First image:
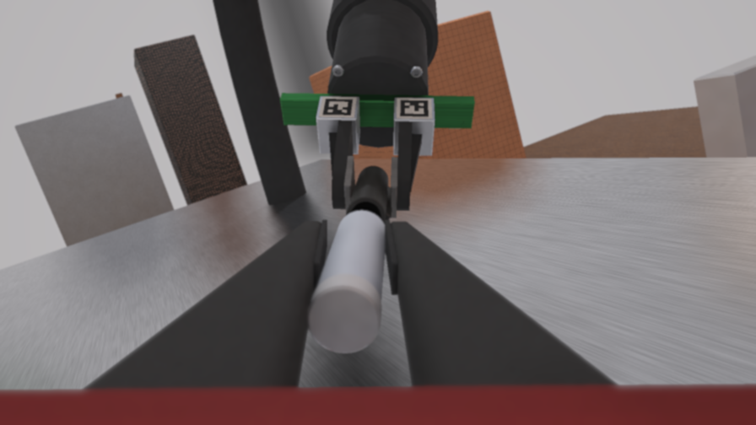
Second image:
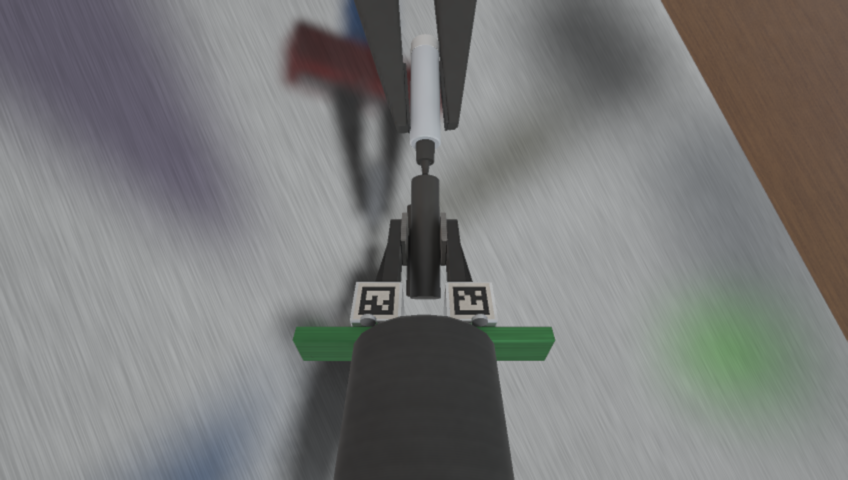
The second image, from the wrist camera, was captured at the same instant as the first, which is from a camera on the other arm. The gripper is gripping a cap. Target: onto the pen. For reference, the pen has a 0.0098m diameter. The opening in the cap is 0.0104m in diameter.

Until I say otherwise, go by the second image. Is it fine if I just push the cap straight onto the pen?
Yes. It's lined up and straight, so push it straight on.
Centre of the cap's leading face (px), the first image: (365, 216)
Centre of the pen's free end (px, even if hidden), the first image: (365, 218)
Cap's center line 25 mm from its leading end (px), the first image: (369, 198)
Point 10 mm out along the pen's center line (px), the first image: (366, 210)
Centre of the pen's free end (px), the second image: (425, 174)
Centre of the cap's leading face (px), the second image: (425, 180)
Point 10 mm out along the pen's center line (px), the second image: (425, 194)
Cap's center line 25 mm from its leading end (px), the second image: (425, 230)
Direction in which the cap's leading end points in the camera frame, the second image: [0.00, -0.96, 0.26]
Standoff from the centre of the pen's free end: 2.9 mm
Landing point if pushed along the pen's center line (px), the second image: (425, 174)
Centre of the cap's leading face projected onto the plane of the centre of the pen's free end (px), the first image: (365, 218)
